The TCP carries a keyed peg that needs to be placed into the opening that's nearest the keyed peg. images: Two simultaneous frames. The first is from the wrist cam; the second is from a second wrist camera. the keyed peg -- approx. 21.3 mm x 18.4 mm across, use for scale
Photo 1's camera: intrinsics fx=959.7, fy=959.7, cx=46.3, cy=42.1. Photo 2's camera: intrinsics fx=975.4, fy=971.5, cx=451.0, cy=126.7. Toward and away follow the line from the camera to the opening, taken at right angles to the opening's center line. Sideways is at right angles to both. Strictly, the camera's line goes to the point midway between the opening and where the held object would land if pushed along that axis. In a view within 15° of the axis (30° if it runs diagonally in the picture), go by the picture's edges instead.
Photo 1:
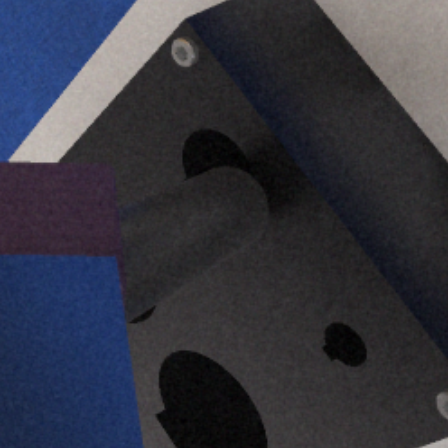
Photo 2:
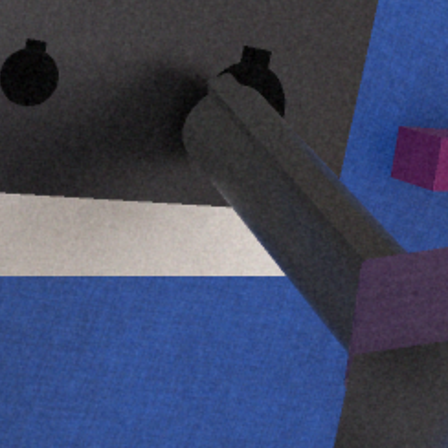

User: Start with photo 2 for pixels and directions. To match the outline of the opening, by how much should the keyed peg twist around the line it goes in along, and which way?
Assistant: Clockwise, 33.5°.

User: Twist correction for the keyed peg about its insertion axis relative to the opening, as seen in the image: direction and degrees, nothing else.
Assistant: clockwise 33.5°

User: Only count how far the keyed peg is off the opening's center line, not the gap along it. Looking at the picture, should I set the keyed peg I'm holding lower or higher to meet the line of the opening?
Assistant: higher

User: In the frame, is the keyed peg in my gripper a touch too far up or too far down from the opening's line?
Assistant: down

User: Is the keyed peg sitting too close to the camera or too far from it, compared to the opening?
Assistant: Too close

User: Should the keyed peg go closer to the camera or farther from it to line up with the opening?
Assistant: Farther

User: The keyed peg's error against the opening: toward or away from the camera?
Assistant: Toward

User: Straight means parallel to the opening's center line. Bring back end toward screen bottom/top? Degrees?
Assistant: Toward screen top, 21.4°

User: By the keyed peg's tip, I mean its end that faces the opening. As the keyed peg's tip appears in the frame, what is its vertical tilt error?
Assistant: Tip tilted up
